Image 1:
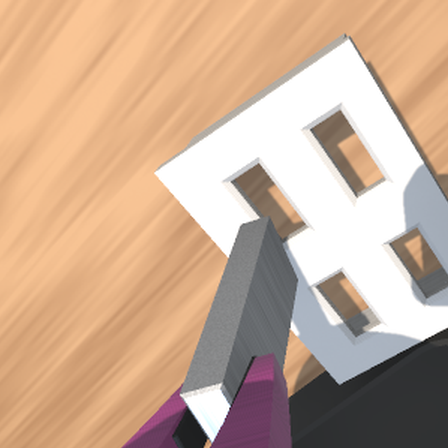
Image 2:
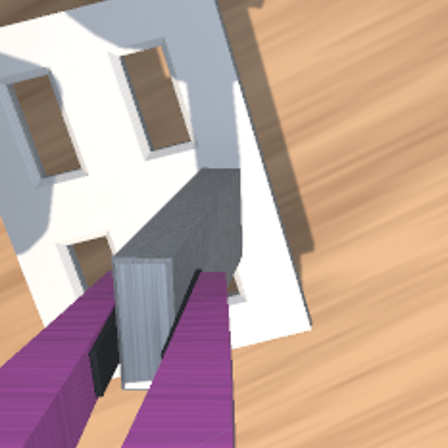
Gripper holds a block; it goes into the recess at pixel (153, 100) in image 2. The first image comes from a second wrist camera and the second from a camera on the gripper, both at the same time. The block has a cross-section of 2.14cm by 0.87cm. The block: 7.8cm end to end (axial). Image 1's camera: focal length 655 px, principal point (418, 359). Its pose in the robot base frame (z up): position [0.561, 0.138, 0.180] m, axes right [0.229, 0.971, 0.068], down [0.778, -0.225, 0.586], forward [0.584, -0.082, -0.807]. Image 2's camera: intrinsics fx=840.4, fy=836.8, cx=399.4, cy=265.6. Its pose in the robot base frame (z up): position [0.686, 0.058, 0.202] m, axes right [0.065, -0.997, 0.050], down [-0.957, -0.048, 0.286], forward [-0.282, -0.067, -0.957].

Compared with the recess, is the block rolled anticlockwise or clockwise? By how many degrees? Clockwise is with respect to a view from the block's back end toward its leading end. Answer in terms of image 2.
clockwise, 15 degrees

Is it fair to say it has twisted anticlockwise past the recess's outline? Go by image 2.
No

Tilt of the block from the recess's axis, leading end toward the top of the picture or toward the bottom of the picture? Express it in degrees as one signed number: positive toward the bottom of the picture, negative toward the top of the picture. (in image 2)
0

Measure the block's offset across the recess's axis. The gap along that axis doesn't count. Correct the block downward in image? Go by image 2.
No

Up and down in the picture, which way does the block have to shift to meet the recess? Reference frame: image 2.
Up
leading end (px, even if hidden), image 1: (270, 251)
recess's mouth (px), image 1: (348, 308)
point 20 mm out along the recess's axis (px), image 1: (347, 344)
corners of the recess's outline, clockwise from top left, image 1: (314, 289), (341, 273), (381, 326), (355, 340)
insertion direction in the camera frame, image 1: [-0.07, -0.59, 0.81]
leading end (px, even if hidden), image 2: (223, 211)
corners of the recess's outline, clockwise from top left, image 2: (116, 56), (159, 46), (189, 142), (148, 152)
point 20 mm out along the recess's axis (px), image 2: (131, 109)
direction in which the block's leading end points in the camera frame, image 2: [-0.05, -0.29, 0.96]
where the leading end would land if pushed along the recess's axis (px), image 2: (224, 210)
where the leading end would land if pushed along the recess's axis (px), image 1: (271, 249)
